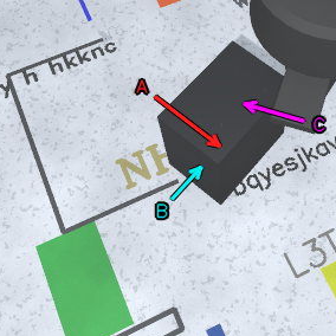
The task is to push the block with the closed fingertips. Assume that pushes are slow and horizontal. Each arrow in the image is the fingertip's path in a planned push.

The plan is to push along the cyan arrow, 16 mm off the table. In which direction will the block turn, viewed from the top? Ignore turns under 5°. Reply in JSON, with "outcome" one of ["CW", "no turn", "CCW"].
{"outcome": "no turn"}
